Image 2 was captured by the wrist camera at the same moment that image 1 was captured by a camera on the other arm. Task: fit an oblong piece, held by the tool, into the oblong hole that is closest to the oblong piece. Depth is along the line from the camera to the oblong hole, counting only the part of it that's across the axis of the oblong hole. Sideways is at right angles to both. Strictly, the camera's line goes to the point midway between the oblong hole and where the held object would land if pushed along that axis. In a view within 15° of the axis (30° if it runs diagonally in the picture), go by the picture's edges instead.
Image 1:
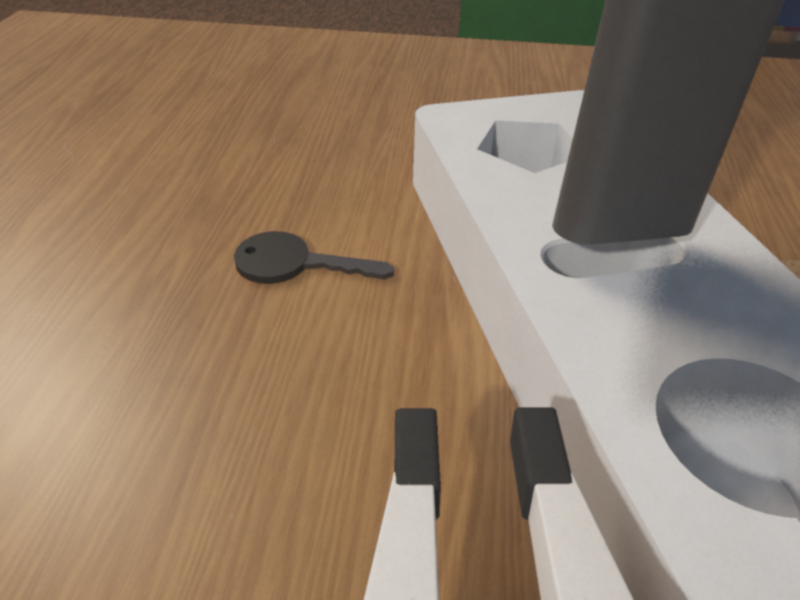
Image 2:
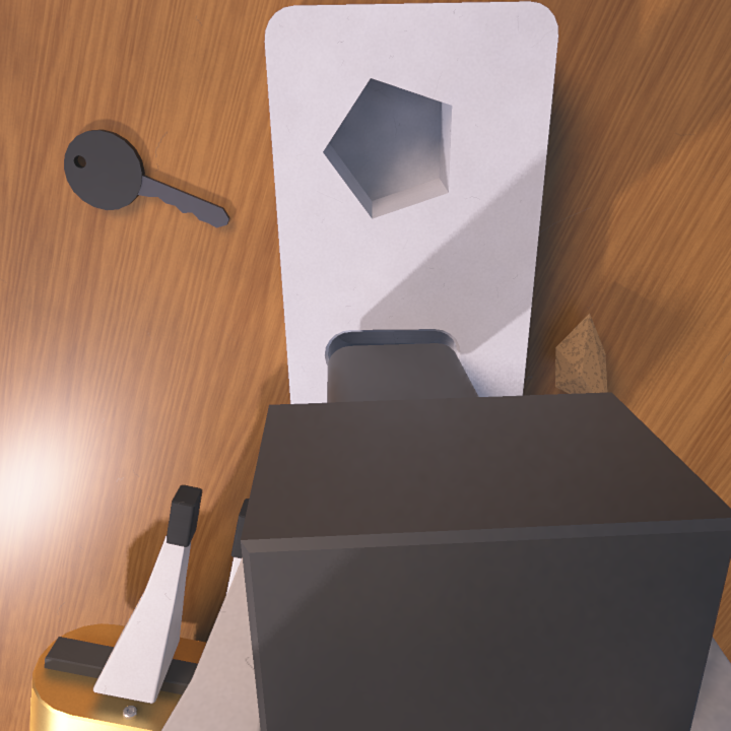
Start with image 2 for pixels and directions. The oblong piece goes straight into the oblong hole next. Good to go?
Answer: No. Tilt the oblong piece's tail end 3.7° left and 3.2° away from the camera, pivoting on its tip. Then slide it straight in.
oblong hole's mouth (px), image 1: (615, 251)
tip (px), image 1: (623, 225)
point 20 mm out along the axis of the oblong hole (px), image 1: (633, 190)
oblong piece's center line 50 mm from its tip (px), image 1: (683, 35)
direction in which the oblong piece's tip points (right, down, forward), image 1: [-0.06, 0.79, 0.62]
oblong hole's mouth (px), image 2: (392, 355)
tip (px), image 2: (393, 367)
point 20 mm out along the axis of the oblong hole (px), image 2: (394, 382)
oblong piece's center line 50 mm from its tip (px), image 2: (413, 444)
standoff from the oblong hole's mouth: 8.9 mm
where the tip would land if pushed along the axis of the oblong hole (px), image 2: (392, 355)
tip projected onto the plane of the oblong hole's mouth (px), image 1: (615, 251)
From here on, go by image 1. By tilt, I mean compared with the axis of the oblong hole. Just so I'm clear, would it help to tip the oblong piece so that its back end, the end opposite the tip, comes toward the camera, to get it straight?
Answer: Yes
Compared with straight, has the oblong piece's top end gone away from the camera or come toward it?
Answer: Away
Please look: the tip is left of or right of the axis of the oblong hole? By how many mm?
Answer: right, 0.1 mm
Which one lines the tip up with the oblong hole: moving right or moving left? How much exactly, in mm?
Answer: left, 0.1 mm
